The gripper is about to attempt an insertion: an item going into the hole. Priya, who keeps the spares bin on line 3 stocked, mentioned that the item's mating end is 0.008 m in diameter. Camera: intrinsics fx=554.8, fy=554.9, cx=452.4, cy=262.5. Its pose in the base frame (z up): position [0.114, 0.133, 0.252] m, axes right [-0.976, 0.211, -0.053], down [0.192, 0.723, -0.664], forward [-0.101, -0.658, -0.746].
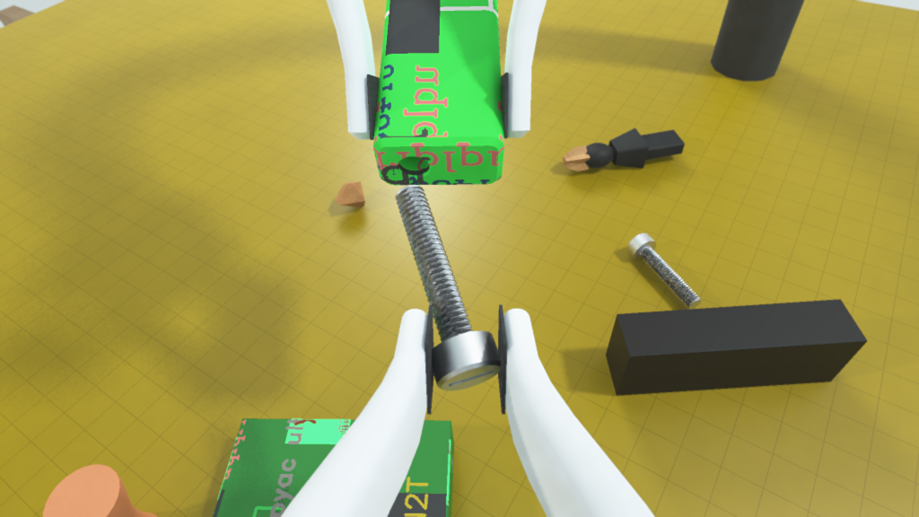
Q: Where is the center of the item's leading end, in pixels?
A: (409, 193)
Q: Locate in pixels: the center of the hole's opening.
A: (414, 167)
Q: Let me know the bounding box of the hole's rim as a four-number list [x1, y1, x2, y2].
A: [398, 157, 429, 176]
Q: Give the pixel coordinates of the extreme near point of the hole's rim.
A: (414, 157)
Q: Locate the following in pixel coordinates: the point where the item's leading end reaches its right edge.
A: (423, 190)
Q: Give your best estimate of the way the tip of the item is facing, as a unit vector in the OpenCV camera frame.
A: [-0.30, -0.84, 0.45]
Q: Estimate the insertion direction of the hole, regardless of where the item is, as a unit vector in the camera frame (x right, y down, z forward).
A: [0.01, -0.88, 0.47]
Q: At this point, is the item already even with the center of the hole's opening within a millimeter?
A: No
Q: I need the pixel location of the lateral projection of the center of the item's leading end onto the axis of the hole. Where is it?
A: (412, 197)
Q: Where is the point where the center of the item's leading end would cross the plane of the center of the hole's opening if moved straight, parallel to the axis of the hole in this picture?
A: (410, 163)
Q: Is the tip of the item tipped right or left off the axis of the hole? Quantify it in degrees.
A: Left, 18°
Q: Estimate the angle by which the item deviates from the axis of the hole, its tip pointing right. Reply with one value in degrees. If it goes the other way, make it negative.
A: -18
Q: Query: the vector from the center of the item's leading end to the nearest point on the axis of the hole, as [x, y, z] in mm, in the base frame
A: [-0.7, -0.3, -1.9]
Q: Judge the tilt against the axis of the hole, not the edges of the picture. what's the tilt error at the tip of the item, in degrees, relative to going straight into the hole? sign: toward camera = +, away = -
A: -2°
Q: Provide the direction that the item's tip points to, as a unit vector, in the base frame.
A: [0.08, -0.97, 0.23]
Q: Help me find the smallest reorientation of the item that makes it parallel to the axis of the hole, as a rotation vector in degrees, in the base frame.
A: [-1, -4, -17]
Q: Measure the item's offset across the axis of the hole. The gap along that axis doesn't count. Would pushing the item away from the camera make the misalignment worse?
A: No
